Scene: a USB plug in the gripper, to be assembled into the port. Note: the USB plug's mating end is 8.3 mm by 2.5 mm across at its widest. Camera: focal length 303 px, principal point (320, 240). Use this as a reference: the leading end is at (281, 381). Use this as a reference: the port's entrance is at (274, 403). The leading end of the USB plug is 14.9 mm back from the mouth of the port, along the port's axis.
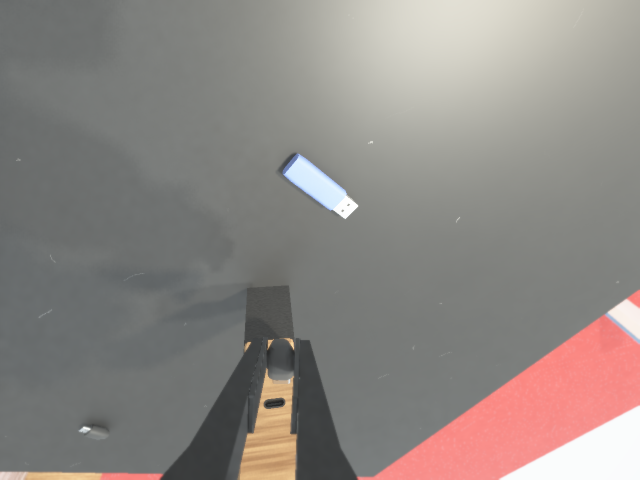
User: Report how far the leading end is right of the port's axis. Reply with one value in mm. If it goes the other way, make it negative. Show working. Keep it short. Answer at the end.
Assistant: Leading end at (281, 381), port at (274, 403)
Gap along the axis ≈ 14.9 mm
Pushed straight in, it lands at (281, 398)
Its miss has a component of 7.5 px right
Scale that way ≈ 2.1 px/mm
Offset = 7.5 / 2.1 = 3.6 mm
So: 3.6
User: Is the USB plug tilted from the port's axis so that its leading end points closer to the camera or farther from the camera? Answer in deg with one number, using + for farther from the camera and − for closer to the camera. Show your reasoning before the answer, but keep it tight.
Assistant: If it were straight, the USB plug would be seen about 30° from end-on
It's seen about 33° from end-on
Its tail end leans 33 - 30 = 3° farther from the camera, so its leading end points closer to the camera
So: -3
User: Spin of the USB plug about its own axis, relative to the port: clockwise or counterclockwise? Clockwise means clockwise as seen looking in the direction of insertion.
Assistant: clockwise
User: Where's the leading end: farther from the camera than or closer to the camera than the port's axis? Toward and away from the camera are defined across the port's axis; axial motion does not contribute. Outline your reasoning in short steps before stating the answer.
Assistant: Leading end at (281, 381), port at (274, 403)
Gap along the axis ≈ 14.9 mm
Pushed straight in, it lands at (281, 398)
Its miss has a component of 3.9 px farther from the camera
Scale that way ≈ 2.08 px/mm
Offset = 3.9 / 2.08 = 1.9 mm
So: farther
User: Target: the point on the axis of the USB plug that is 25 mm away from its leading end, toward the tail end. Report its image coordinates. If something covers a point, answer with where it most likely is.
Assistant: (280, 345)
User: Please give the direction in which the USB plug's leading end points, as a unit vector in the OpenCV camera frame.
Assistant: [-0.05, 0.85, 0.52]
